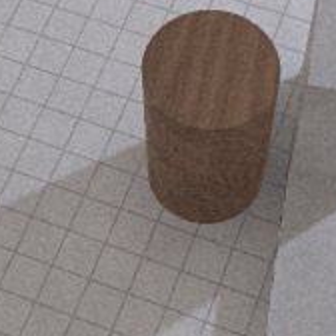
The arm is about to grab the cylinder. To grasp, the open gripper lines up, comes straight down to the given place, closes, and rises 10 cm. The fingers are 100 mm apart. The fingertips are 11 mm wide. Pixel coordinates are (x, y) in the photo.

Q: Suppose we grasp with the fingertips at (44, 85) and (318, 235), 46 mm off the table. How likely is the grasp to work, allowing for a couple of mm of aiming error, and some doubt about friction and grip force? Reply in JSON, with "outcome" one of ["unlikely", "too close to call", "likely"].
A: {"outcome": "unlikely"}
